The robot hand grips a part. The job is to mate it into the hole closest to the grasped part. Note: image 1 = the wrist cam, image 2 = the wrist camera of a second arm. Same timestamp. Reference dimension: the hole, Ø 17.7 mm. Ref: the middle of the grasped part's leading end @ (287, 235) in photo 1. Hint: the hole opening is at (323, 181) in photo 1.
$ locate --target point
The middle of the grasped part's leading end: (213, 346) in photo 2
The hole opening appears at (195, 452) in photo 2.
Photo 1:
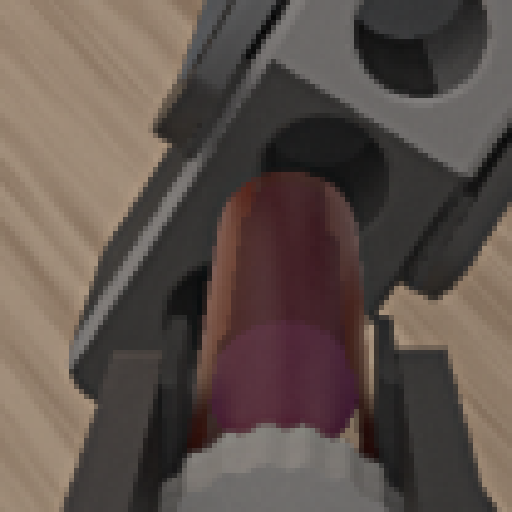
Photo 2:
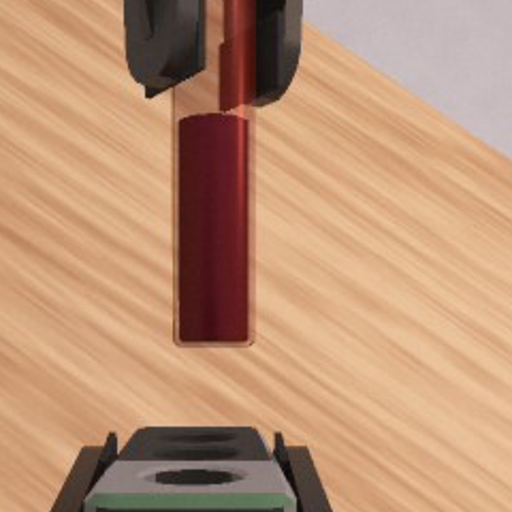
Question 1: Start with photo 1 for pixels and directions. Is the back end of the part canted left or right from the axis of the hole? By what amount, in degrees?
0.0°
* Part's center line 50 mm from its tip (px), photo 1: (283, 411)
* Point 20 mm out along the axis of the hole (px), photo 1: (325, 230)
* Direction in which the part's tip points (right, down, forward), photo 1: [0.01, -0.26, 0.96]
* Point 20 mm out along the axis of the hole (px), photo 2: (195, 354)
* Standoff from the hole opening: 21.6 mm
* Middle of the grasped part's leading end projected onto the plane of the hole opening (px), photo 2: (214, 450)
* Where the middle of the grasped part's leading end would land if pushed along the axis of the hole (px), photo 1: (288, 182)
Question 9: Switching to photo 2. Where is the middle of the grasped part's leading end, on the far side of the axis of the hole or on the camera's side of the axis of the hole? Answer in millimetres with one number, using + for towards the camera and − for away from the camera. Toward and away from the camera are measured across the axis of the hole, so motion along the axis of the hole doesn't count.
-2.5
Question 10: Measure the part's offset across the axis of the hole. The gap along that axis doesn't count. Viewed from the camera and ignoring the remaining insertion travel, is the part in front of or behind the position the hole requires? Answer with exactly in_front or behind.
behind
